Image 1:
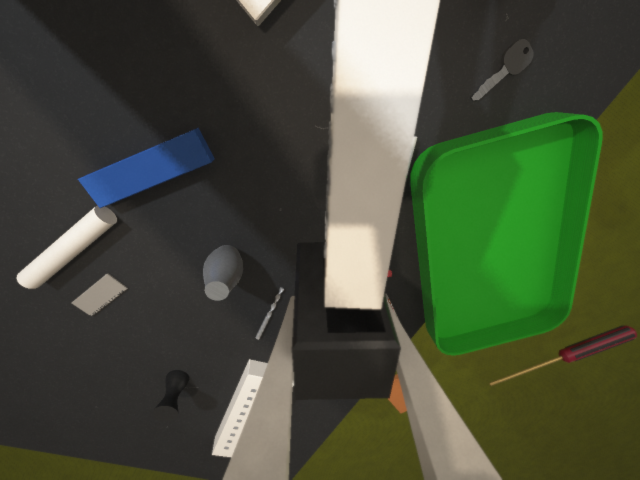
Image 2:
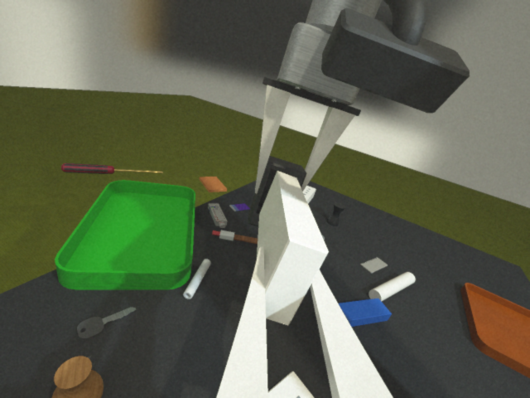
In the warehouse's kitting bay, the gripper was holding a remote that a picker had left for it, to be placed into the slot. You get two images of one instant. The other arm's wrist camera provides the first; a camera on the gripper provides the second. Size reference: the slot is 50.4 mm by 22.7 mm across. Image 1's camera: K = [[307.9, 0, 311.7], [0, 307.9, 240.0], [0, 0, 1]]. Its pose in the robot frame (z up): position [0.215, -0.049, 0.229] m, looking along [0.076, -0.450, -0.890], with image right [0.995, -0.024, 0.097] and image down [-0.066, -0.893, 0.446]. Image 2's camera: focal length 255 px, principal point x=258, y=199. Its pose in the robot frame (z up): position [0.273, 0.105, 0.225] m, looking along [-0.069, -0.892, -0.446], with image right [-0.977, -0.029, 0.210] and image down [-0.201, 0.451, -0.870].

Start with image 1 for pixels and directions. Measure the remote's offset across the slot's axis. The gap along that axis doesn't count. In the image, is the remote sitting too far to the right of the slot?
No
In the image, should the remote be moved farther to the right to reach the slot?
Yes
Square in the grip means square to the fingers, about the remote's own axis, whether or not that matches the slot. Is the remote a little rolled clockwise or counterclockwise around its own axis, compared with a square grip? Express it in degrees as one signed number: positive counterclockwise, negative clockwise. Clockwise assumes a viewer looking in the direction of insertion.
-22
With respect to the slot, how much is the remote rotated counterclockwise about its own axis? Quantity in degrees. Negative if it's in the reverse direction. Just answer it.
-3
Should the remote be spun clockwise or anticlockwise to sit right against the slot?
anticlockwise
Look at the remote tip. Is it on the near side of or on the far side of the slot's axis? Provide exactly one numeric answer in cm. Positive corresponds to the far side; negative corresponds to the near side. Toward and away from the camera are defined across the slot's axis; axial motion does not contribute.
-0.47
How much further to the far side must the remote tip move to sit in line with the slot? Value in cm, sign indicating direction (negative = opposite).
+0.47
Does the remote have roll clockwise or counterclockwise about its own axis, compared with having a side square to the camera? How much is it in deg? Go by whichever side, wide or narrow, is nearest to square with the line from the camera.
7° counterclockwise
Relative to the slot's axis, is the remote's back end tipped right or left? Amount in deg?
1° right
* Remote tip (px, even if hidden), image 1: x=348, y=267
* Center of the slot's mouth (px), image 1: x=349, y=288
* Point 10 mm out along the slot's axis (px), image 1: x=350, y=271
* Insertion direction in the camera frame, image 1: [0.01, 0.83, 0.55]
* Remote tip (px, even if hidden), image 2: x=277, y=196
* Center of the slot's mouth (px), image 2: x=273, y=194
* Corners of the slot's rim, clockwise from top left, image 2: x=270, y=168, x=292, y=175, x=276, y=218, x=255, y=213
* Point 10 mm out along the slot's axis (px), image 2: x=274, y=198
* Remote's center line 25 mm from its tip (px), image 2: x=278, y=205
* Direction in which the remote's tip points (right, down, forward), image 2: [0.03, -0.34, 0.94]
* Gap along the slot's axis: 1.57 cm
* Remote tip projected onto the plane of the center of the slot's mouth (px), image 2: x=276, y=191
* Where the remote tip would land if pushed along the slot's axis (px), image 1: x=347, y=295
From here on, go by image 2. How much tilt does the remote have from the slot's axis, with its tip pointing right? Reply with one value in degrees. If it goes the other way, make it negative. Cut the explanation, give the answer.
+1
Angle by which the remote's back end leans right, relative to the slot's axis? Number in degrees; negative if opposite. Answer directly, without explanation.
-1
